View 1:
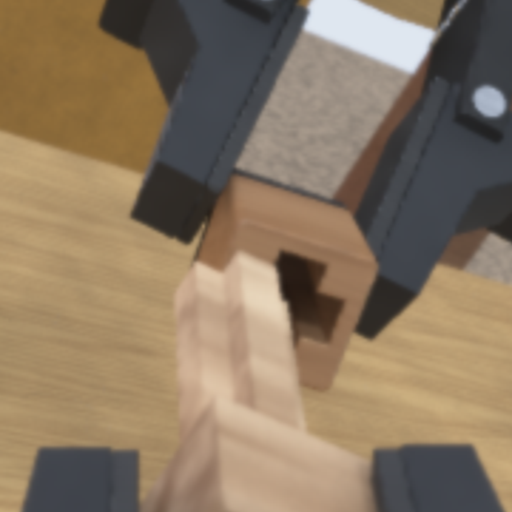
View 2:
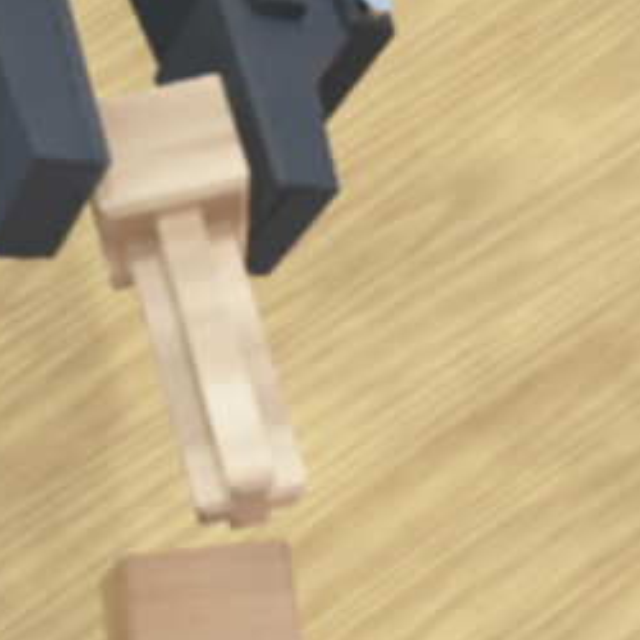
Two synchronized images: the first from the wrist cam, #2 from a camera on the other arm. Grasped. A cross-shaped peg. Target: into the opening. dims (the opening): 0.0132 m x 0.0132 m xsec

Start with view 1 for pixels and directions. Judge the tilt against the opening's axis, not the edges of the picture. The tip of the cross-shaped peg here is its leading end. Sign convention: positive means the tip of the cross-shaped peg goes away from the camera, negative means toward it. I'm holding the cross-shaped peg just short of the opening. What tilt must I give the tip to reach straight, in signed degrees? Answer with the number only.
13.2
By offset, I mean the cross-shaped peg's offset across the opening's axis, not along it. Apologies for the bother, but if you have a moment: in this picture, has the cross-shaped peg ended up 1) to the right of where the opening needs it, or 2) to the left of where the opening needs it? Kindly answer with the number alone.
2
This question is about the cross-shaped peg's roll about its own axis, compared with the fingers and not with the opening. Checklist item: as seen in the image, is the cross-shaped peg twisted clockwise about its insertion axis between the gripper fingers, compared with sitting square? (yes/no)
Yes
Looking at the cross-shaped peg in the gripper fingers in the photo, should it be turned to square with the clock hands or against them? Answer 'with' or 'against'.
against
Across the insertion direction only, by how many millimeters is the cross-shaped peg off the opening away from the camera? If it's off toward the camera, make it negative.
-4.9 mm
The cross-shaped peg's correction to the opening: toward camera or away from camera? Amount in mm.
Away from camera, 4.9 mm.
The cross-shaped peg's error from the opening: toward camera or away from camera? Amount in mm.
Toward camera, 4.9 mm.
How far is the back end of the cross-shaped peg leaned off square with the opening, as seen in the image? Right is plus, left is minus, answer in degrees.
-3.9°
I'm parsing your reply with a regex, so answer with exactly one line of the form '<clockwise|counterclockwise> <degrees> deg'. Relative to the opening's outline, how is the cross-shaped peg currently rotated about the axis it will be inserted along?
clockwise 9.7 deg
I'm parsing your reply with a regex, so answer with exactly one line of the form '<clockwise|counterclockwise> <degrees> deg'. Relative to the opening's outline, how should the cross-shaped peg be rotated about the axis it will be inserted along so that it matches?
counterclockwise 9.7 deg
